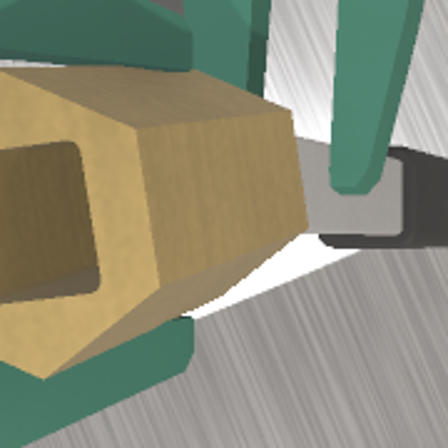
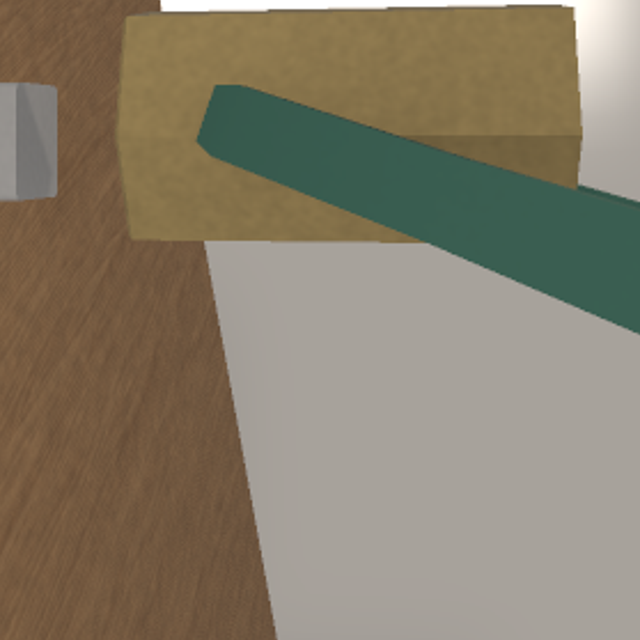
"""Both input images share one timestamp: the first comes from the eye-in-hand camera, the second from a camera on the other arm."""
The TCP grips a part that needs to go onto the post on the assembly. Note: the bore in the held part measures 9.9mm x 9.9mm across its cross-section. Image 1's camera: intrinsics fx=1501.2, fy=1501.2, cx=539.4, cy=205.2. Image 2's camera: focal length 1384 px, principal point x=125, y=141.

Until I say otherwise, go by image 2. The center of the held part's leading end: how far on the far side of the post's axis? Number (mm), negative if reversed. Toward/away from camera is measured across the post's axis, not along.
+0.5

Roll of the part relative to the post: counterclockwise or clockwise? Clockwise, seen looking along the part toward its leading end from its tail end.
counterclockwise

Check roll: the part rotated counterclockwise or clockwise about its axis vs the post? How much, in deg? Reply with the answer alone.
counterclockwise, 6.9°

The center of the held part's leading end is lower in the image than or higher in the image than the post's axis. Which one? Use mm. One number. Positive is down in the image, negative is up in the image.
-1.6

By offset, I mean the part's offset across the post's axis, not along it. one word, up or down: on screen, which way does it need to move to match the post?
down

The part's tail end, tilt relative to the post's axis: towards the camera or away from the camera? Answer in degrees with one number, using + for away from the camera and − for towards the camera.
+7.0

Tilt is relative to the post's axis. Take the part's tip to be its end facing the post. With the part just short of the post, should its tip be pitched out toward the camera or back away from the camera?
Back away from the camera
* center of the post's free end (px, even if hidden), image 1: x=220, y=180
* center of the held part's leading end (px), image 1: x=203, y=181
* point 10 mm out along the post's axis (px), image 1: x=179, y=175
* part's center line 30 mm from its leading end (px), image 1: x=43, y=219
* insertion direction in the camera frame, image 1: [0.14, 0.02, 0.99]
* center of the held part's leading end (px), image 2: x=136, y=122
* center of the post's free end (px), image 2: x=37, y=141
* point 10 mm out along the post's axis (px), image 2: x=153, y=141
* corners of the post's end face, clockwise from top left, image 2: x=16, y=81, x=57, y=86, x=57, y=196, x=16, y=201
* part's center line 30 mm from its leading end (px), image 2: x=517, y=120
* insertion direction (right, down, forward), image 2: [-0.96, 0.00, 0.30]
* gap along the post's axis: 8.4 mm
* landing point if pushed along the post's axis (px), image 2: x=39, y=122
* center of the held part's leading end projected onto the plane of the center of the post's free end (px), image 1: x=236, y=185

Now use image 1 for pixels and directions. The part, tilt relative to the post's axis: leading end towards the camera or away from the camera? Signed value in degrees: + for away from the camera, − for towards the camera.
+0.9
